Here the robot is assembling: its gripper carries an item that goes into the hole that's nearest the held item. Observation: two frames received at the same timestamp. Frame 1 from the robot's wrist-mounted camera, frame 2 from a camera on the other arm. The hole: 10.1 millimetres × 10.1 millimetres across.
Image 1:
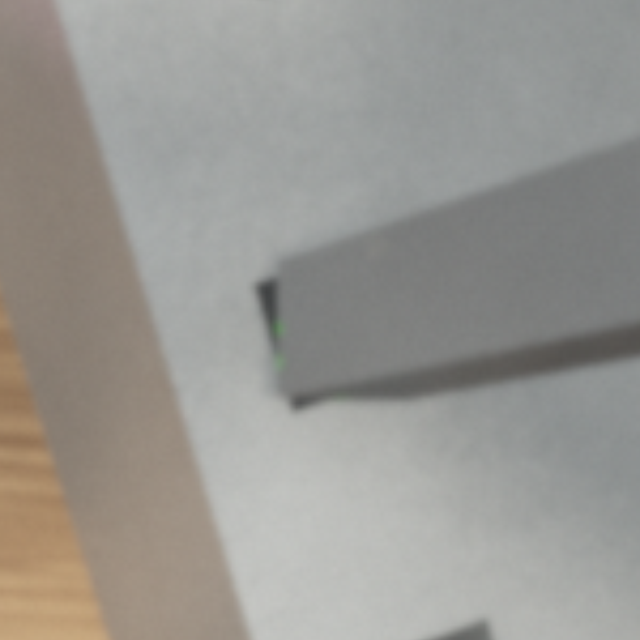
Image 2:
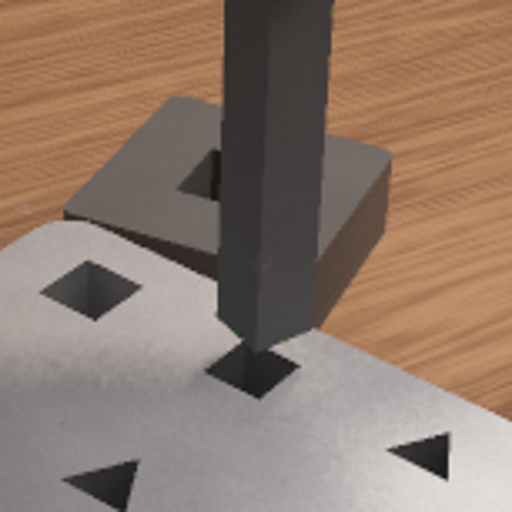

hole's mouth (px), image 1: (331, 329)
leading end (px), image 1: (340, 331)
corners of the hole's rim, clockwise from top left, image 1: (253, 283), (369, 246), (408, 374), (292, 413)
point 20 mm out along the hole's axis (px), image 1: (468, 293)
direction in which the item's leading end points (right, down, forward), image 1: [-0.27, 0.01, 0.96]
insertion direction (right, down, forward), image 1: [-0.27, 0.01, 0.96]
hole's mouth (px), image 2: (252, 368)
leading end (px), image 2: (264, 323)
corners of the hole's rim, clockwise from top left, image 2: (203, 371), (245, 338), (301, 365), (259, 399)
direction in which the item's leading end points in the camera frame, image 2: [-0.11, 0.79, 0.60]
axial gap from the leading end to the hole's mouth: 6 mm
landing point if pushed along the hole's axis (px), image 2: (262, 358)
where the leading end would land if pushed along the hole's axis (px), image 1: (300, 342)

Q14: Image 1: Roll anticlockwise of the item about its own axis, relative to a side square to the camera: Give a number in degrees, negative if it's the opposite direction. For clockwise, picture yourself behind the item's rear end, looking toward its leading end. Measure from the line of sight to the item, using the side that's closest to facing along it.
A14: -15

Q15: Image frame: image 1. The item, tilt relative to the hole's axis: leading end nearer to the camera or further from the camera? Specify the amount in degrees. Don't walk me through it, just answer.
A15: 0 degrees

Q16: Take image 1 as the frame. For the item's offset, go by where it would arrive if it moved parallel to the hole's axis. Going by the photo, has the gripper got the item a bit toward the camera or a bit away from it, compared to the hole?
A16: A bit toward the camera, 3 mm.

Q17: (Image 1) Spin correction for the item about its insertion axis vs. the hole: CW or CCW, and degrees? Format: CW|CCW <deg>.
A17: CCW 18
